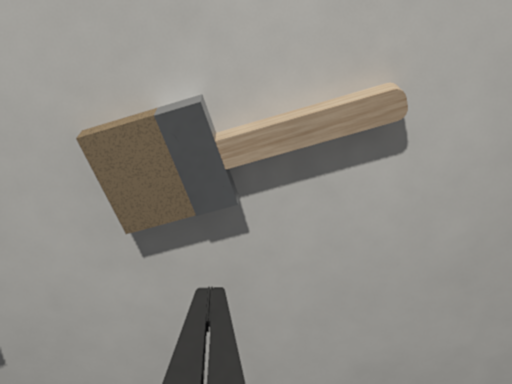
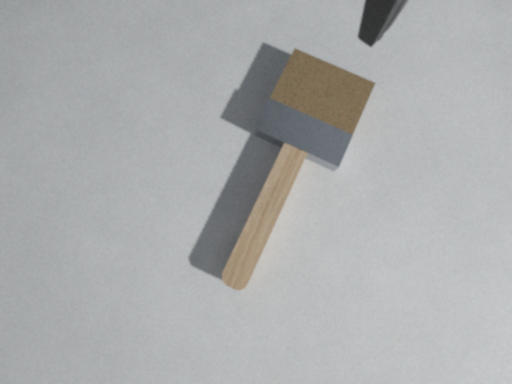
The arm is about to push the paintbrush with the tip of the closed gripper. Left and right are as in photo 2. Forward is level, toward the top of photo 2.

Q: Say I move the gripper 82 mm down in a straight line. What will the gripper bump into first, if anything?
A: Nothing
